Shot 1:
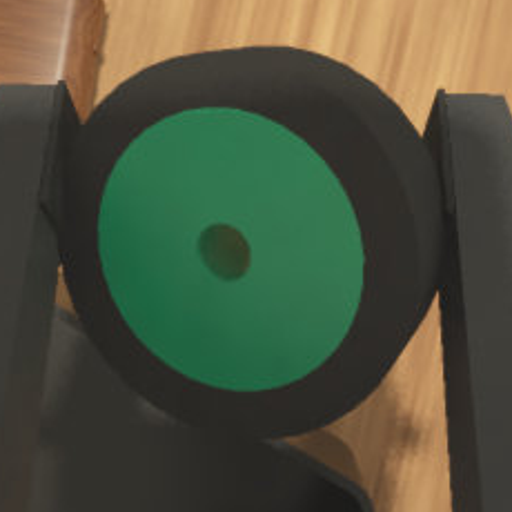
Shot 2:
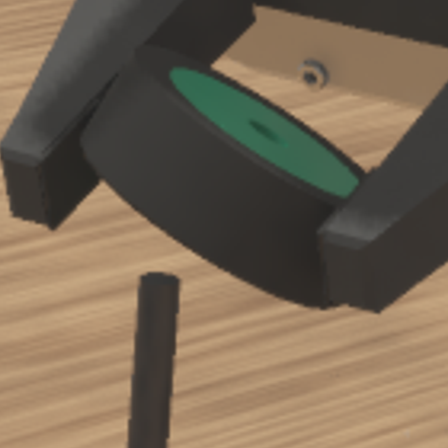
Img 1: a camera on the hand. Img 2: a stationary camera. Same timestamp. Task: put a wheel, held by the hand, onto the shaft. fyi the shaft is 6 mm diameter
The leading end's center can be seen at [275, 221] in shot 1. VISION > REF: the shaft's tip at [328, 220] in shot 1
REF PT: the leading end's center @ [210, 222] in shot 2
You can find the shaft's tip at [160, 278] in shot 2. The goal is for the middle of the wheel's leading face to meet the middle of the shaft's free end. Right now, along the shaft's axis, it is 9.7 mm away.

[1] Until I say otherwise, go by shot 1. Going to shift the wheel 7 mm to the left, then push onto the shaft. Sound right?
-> Not yet. That move goes the wrong way. Tilt the wheel's rear end 22.6° to the right and 14.5° toward the top of the picture, pivoting on its leading end. Move the wheel 7 mm to the right. Then guide it straight on.
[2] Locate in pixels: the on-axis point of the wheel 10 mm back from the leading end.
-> [242, 241]
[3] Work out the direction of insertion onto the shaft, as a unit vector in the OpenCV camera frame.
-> [-0.02, 0.07, 1.00]
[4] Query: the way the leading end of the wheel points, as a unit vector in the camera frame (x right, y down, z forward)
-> [0.36, -0.19, 0.91]
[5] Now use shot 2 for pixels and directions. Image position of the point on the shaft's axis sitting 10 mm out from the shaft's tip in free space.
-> [165, 210]
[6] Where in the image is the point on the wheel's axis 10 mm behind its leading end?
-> [248, 163]
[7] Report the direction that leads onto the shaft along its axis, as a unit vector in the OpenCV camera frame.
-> [-0.08, 0.91, 0.41]
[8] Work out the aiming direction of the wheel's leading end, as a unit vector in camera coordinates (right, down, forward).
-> [-0.53, 0.79, 0.32]
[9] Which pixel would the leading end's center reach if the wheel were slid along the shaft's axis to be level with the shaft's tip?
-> [205, 289]
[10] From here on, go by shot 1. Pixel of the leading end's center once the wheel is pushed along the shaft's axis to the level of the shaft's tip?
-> [274, 222]
